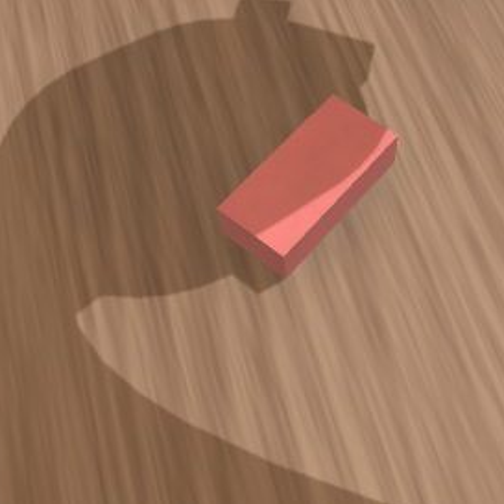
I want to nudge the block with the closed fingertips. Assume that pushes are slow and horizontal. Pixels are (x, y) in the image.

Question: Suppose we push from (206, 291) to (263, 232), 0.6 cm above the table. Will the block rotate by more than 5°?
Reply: No.
